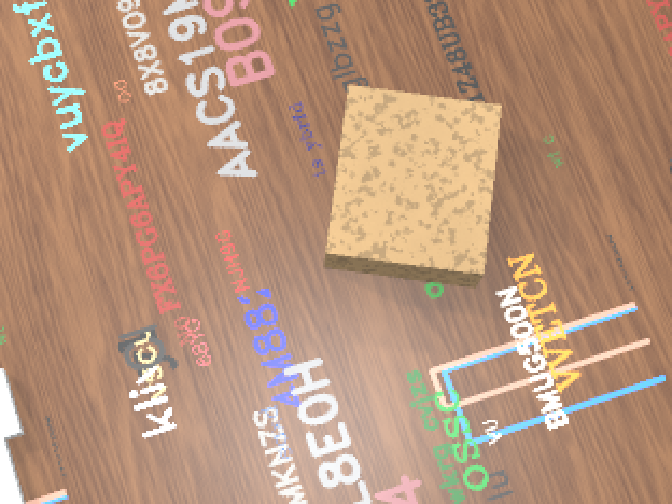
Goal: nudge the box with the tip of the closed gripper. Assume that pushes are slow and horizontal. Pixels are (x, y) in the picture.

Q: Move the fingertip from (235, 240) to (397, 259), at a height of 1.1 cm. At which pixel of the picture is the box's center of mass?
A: (412, 186)

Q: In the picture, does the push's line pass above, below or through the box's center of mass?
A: Below it

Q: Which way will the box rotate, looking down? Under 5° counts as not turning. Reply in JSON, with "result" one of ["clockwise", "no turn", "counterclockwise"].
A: {"result": "counterclockwise"}
